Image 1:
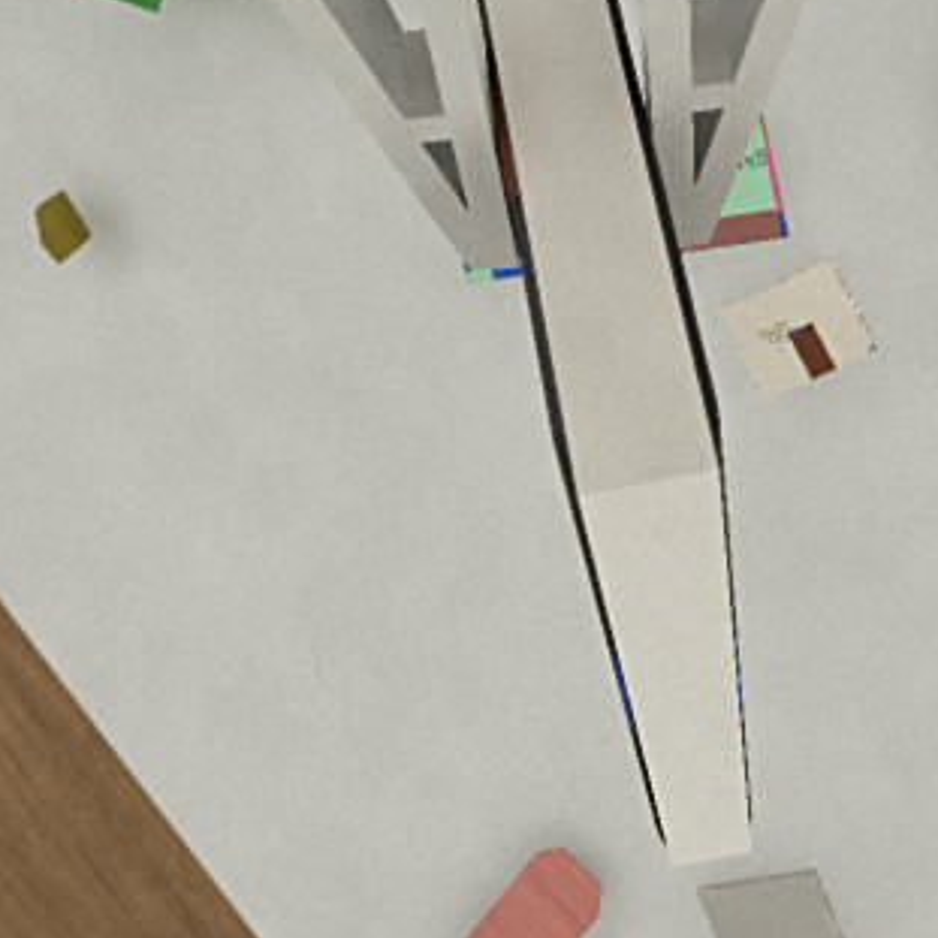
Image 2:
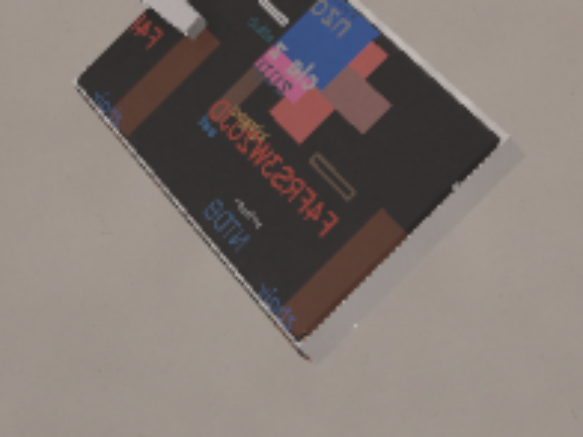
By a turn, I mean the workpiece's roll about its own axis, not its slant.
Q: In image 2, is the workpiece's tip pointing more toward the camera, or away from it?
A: toward
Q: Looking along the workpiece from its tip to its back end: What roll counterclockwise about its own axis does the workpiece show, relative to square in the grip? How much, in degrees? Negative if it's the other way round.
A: -5
